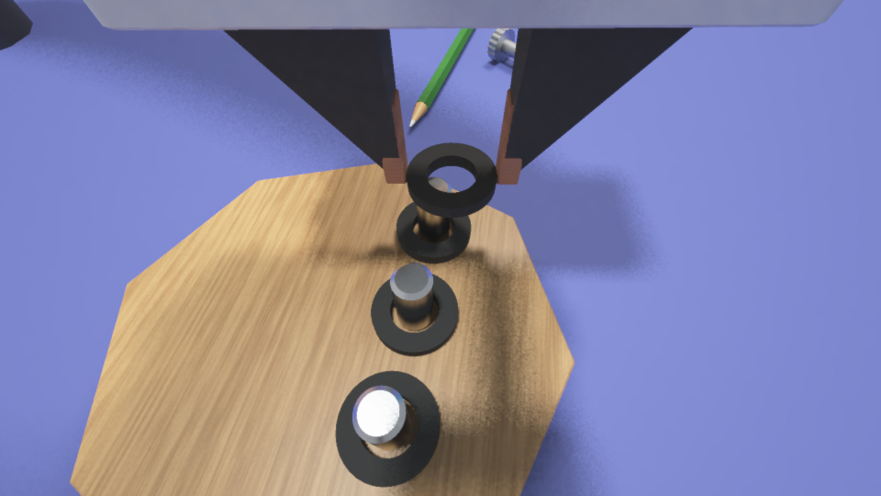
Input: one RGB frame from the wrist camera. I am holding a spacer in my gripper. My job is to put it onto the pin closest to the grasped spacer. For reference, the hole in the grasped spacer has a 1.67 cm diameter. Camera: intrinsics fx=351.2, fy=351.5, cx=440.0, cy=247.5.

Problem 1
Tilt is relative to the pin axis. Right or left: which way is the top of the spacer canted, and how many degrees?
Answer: Left, 2 degrees
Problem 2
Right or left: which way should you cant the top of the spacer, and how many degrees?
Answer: Right, 2 degrees
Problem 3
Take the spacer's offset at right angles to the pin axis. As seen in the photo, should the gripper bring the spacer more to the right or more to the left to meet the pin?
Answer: It should bring it more to the left.
